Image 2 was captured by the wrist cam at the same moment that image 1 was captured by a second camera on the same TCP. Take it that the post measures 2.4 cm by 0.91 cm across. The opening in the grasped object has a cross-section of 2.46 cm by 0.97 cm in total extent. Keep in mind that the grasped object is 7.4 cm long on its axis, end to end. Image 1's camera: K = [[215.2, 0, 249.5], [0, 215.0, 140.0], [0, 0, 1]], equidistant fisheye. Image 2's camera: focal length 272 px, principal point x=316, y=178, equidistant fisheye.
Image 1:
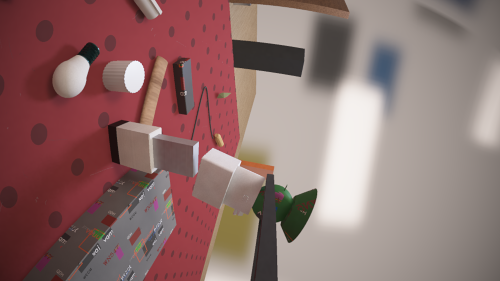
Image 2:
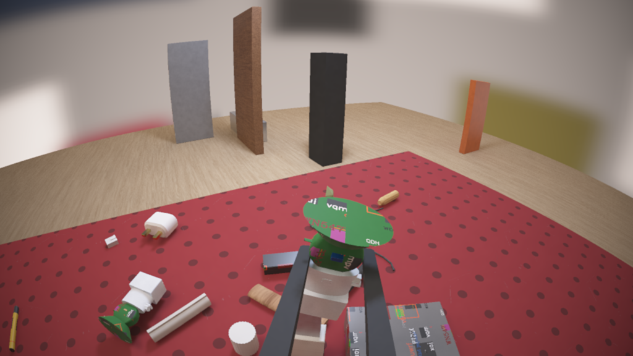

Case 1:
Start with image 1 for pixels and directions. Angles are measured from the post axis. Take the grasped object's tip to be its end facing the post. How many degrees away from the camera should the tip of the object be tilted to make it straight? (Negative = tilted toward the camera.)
3°
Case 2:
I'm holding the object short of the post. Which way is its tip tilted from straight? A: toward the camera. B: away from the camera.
A
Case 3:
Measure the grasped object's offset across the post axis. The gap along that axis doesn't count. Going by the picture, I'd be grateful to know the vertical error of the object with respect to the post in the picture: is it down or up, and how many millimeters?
Down, 7.3 mm
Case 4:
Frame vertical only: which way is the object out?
Toward the bottom
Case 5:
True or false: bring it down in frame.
False
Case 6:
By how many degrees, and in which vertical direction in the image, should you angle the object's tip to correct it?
13° down
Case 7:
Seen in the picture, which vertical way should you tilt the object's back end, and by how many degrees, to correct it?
Up, 13°
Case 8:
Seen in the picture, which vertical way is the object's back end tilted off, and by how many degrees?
Down, 13°
